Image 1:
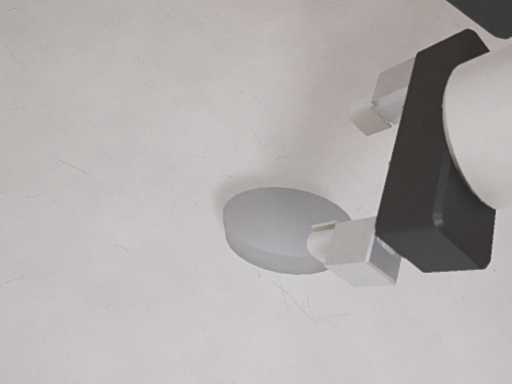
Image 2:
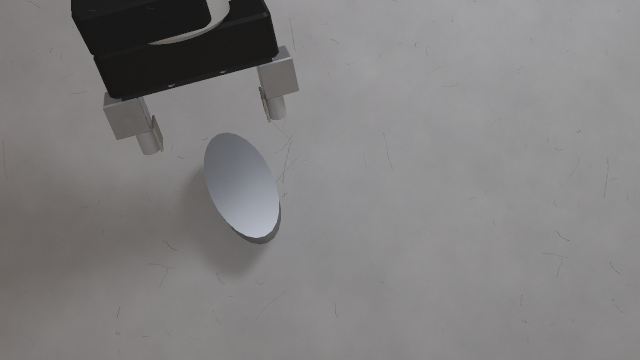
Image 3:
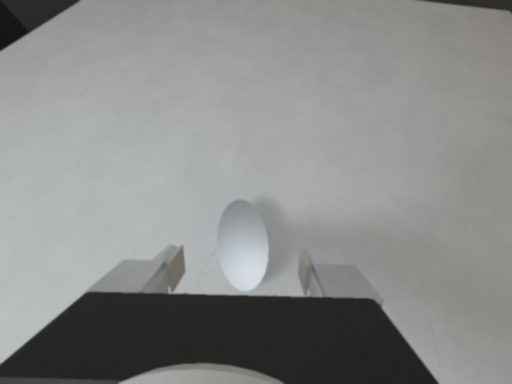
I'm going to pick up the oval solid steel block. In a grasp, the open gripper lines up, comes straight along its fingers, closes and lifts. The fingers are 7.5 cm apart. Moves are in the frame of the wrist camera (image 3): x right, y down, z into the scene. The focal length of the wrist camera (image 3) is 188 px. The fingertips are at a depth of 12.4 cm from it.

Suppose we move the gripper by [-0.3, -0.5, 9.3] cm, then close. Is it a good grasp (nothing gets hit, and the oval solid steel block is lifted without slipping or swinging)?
Yes

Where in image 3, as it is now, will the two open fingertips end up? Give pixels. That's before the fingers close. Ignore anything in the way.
[212, 225] and [277, 226]

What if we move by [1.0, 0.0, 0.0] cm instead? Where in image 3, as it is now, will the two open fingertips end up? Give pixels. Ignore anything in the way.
[199, 258] and [313, 260]

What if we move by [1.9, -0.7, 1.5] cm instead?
[218, 242] and [320, 244]

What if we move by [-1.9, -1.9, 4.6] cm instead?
[182, 219] and [265, 221]

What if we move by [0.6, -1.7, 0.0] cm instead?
[193, 232] and [307, 234]
